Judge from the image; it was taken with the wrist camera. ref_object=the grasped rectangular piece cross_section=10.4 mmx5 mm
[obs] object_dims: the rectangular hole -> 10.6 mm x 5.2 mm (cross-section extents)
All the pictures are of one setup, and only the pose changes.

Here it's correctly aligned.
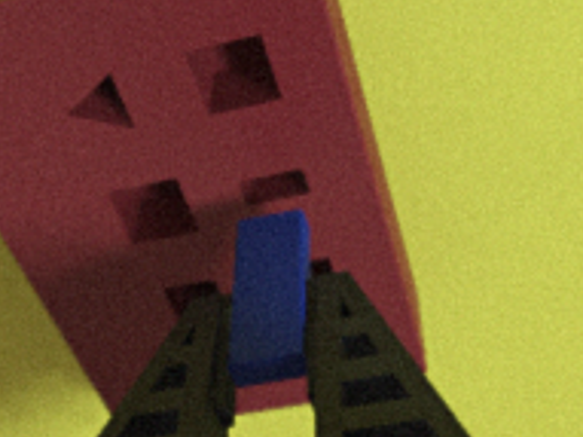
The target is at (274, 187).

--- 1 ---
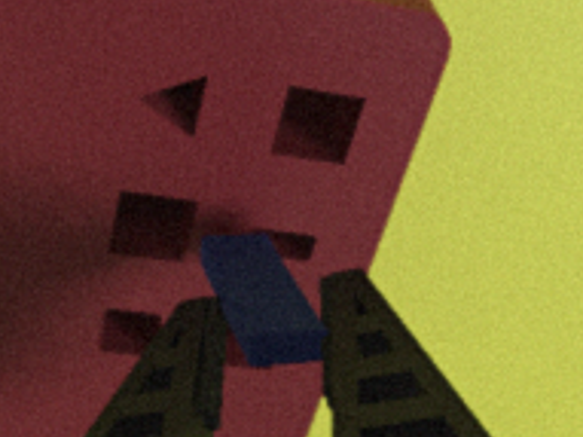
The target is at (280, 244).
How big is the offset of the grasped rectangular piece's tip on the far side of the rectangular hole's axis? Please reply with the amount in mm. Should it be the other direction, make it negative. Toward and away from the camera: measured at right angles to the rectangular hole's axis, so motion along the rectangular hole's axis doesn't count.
-2.2
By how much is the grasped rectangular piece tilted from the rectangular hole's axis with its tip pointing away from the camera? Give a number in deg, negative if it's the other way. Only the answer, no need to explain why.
8
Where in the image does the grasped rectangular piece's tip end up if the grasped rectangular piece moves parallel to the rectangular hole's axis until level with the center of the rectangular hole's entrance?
(232, 240)
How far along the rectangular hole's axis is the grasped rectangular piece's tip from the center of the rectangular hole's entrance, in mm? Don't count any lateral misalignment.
2.2 mm

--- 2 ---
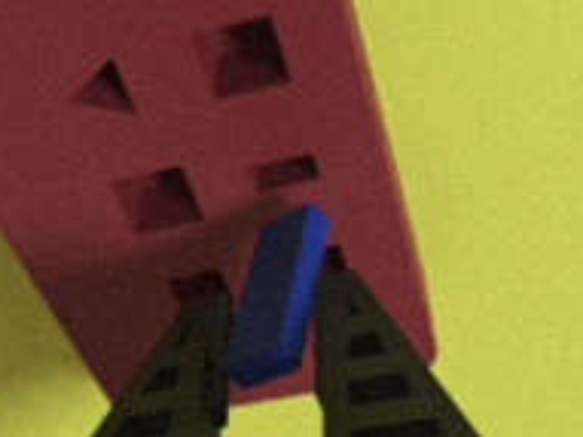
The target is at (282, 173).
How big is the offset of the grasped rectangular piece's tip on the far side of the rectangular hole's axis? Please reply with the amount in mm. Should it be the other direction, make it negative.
4.6
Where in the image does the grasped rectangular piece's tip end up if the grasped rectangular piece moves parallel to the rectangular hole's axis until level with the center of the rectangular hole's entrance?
(293, 195)
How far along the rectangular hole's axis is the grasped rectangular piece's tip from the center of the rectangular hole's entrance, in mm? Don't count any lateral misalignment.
6.6 mm
